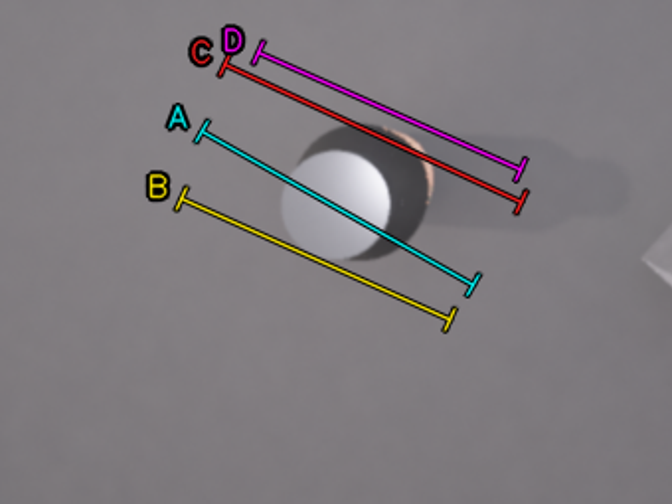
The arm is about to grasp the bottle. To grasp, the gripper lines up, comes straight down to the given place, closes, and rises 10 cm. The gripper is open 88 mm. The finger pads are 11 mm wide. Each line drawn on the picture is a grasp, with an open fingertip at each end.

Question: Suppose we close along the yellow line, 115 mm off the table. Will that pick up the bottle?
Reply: No
